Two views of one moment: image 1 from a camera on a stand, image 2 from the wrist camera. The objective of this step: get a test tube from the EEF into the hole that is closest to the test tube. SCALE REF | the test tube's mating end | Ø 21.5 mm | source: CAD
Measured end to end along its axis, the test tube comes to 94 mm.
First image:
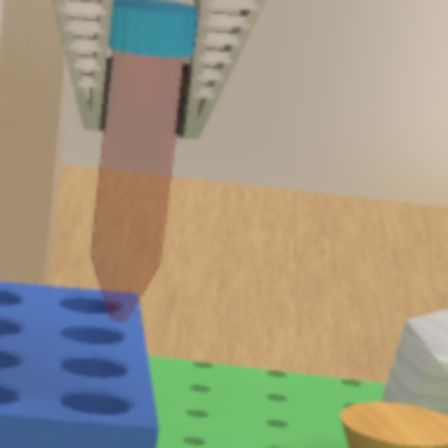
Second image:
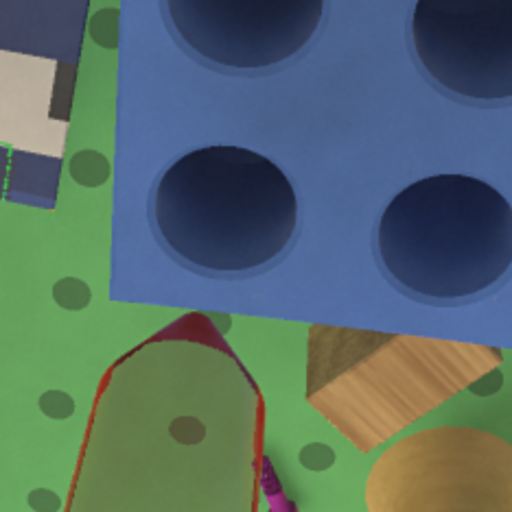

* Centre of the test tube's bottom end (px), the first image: (118, 319)
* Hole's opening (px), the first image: (96, 401)
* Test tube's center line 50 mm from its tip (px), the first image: (137, 157)
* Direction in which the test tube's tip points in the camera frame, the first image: [-0.09, 0.92, 0.39]
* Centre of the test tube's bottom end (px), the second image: (194, 328)
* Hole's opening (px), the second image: (225, 213)
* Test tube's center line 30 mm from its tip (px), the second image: (169, 466)
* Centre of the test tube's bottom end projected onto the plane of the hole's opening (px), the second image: (211, 234)
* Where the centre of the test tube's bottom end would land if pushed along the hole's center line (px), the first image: (109, 404)
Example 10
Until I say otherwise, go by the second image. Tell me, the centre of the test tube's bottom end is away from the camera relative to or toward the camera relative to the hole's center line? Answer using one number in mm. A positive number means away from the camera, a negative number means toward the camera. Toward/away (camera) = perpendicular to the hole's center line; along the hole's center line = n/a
+4.1
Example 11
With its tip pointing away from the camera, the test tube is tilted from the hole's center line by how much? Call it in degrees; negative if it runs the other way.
0
